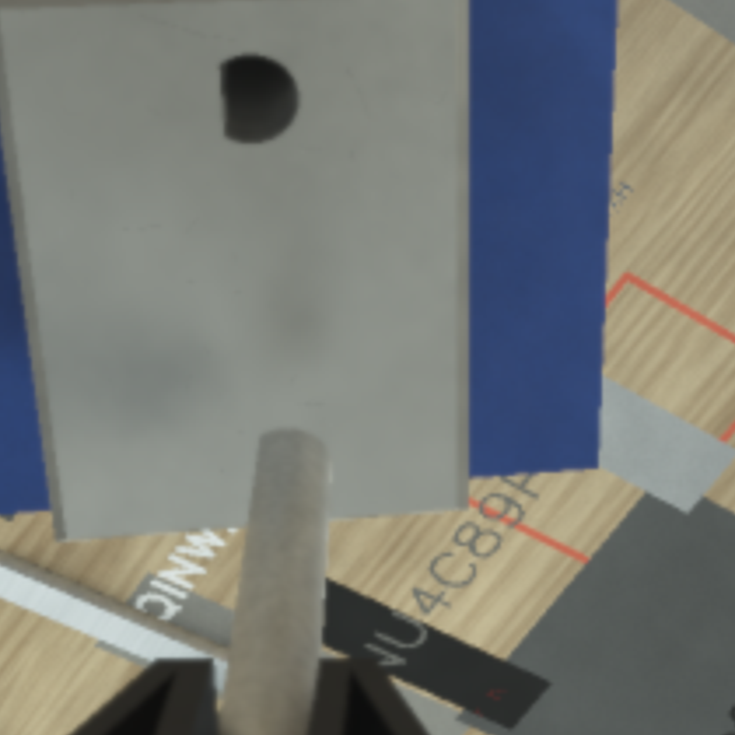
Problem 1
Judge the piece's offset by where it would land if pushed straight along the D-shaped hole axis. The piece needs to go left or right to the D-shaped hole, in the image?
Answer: Left

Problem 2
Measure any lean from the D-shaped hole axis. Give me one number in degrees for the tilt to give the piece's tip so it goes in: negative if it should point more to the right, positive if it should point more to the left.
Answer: +5°

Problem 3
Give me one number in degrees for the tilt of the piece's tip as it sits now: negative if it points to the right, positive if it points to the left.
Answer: -5°

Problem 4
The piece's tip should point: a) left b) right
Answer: a

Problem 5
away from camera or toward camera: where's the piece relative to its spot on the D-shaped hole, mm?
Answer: away from camera, 27.0 mm

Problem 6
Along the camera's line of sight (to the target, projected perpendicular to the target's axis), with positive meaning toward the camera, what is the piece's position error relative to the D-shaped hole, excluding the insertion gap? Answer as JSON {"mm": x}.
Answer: {"mm": -27.0}

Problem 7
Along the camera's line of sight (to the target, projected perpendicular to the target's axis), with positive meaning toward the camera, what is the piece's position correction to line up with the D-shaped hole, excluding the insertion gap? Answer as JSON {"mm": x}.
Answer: {"mm": 27.0}

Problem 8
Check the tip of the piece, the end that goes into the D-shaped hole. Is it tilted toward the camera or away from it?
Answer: Away from it

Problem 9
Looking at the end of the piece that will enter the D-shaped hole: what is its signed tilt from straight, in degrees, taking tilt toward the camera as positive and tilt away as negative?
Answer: -2°
